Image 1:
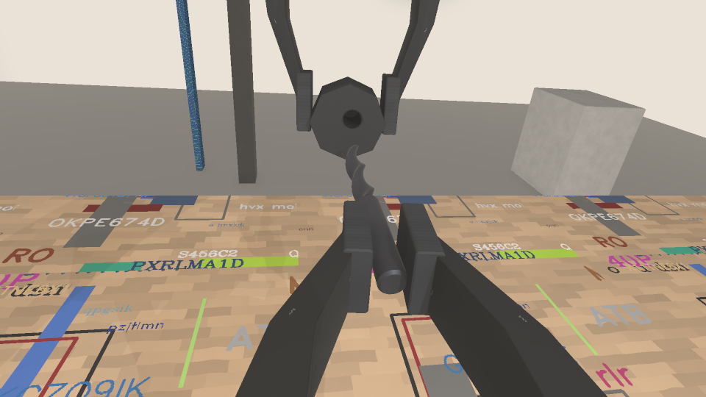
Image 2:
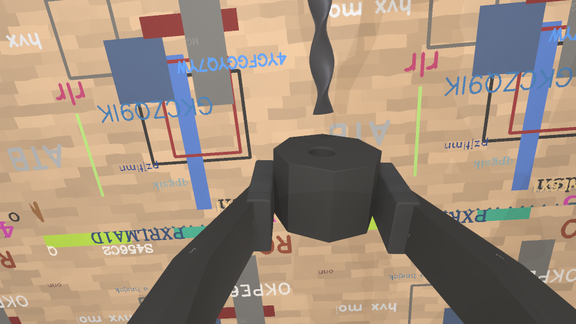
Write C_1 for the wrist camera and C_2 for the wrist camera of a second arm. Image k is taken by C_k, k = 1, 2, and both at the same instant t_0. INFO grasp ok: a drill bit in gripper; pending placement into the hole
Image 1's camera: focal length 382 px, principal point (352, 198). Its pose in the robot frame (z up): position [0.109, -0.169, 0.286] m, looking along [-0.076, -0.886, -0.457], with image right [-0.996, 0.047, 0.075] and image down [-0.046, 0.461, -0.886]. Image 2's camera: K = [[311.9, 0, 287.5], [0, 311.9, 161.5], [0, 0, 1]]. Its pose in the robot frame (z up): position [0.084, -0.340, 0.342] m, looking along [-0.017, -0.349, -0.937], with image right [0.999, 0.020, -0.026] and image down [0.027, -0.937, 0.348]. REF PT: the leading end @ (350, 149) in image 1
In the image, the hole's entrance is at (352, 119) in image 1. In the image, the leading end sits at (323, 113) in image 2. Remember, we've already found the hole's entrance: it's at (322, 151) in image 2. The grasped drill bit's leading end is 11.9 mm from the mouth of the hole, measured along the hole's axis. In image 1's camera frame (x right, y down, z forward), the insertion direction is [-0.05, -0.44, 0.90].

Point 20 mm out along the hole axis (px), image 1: (354, 129)
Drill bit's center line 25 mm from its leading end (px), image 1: (356, 169)
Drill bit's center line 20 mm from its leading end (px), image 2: (321, 62)
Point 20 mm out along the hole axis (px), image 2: (325, 99)
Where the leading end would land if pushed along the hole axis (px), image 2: (321, 140)
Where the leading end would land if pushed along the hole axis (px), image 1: (349, 143)
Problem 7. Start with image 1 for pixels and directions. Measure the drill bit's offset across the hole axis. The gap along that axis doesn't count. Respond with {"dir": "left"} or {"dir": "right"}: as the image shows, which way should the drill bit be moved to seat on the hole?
{"dir": "right"}
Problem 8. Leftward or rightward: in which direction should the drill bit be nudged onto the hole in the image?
Rightward
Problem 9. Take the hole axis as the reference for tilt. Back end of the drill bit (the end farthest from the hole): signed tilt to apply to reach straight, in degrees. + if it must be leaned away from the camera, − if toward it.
-4.4°
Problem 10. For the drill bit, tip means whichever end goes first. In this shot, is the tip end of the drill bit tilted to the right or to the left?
It's tilted to the left.
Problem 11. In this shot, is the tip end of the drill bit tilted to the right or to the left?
It's tilted to the left.
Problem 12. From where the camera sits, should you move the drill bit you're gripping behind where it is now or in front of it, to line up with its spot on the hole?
In front
